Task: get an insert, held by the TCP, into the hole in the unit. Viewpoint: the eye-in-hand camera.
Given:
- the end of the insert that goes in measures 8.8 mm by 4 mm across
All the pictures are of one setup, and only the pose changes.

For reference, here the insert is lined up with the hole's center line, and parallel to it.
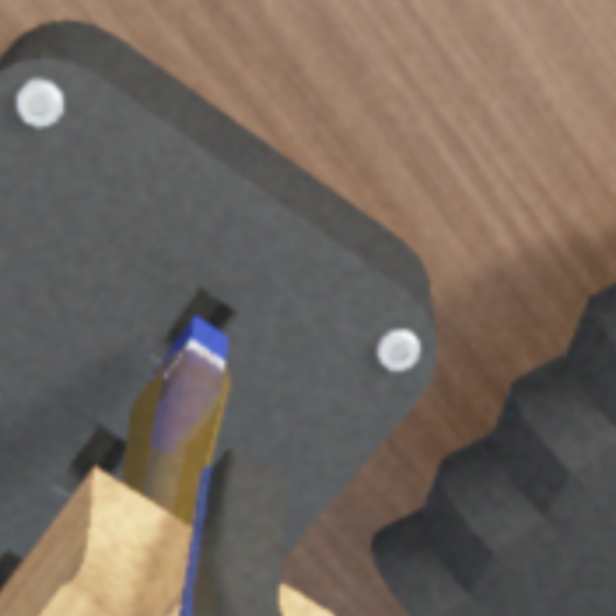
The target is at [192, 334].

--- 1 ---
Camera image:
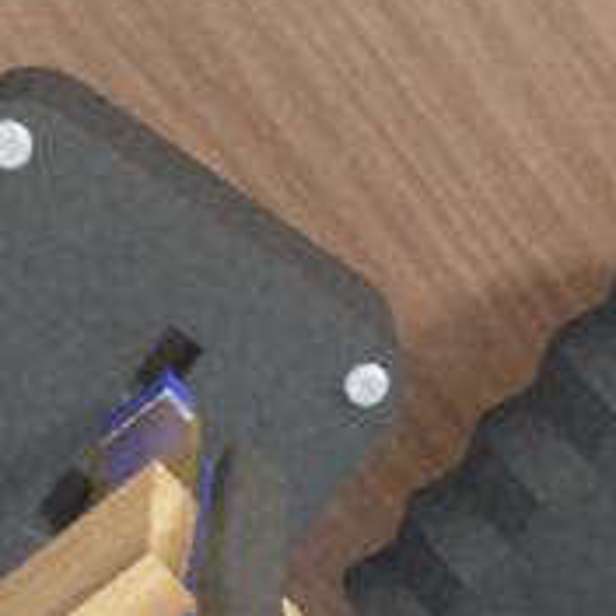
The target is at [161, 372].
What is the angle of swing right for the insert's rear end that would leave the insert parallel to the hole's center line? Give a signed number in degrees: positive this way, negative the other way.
-2

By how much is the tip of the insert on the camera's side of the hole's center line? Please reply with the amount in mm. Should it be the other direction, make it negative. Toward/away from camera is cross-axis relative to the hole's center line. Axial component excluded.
-2.0
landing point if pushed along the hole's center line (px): [151, 388]

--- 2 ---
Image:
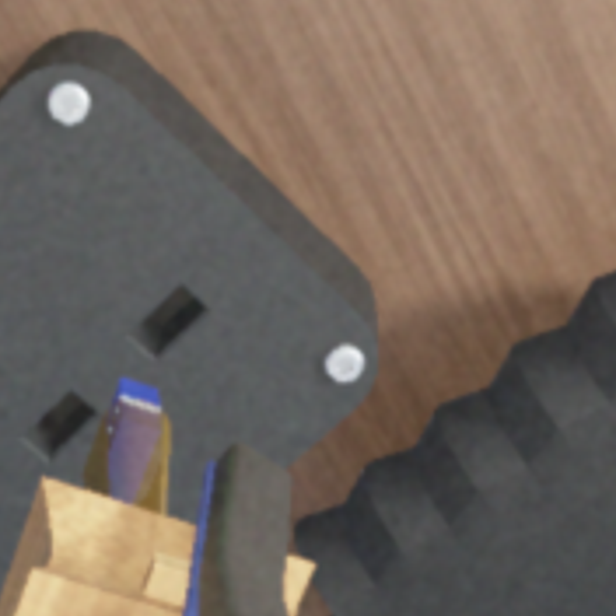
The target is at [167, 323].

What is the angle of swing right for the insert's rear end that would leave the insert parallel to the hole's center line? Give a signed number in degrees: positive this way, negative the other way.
-5

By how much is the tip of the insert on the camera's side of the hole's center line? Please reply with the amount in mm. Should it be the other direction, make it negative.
1.1
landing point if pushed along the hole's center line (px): [153, 310]

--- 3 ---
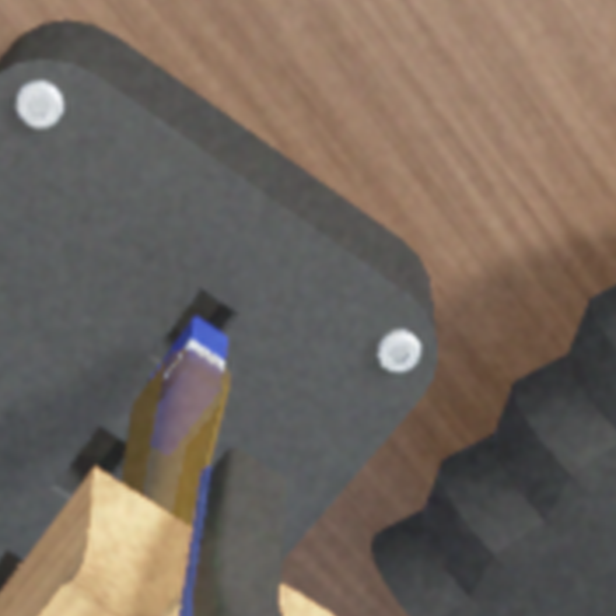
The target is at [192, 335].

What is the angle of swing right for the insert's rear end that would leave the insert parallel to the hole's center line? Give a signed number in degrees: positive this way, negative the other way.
0

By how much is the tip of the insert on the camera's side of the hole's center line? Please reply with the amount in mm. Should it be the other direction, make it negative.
0.0
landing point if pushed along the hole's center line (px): [192, 335]

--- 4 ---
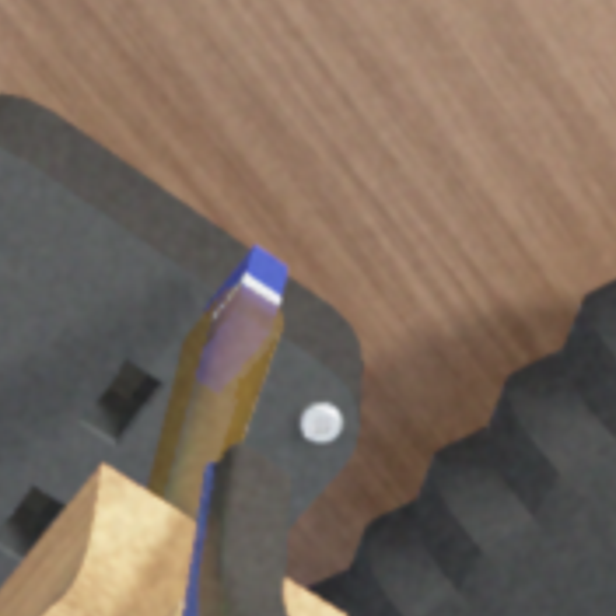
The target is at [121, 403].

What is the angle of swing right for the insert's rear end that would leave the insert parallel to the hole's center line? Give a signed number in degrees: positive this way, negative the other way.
3

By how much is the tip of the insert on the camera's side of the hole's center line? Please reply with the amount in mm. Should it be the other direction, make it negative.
20.0
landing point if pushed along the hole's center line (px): [251, 261]

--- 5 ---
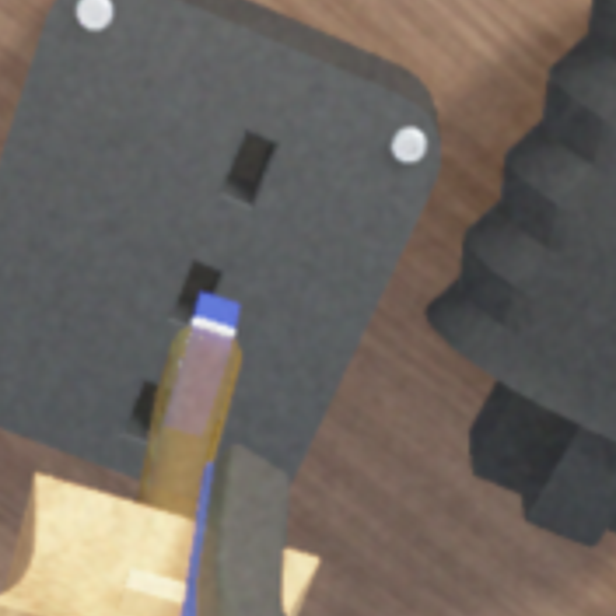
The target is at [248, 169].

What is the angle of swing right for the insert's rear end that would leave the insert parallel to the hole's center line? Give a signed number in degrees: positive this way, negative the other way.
1

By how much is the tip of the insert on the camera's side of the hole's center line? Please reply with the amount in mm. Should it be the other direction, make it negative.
3.4
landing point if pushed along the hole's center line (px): [243, 143]

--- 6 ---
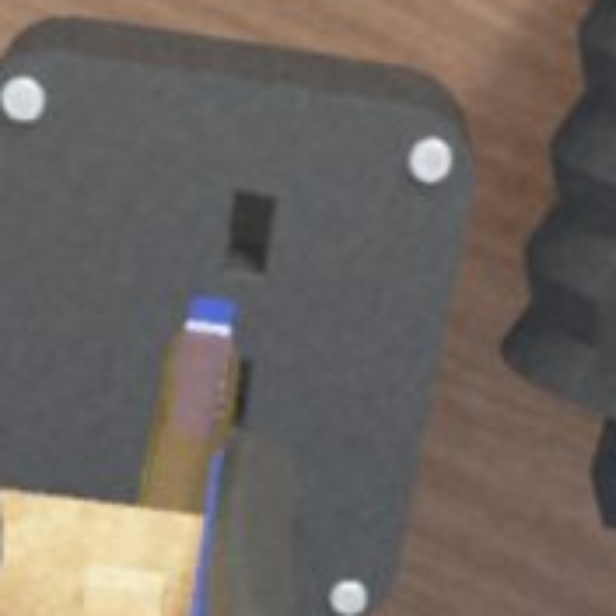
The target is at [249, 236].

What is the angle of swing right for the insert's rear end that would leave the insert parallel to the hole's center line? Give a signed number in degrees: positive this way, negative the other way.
2

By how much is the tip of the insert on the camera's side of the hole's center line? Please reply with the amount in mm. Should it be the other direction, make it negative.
-3.5
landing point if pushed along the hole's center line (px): [224, 261]

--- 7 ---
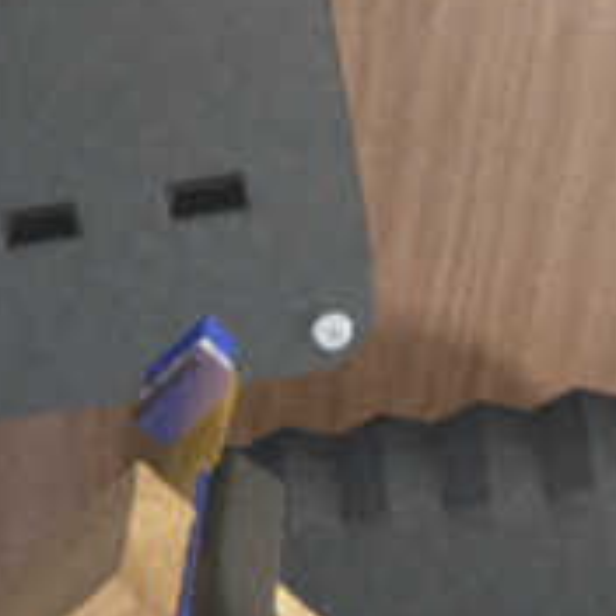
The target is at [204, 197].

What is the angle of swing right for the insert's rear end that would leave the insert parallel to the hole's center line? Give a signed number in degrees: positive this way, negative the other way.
0

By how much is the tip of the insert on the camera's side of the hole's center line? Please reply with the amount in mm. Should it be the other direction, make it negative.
-6.4
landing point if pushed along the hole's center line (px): [210, 252]
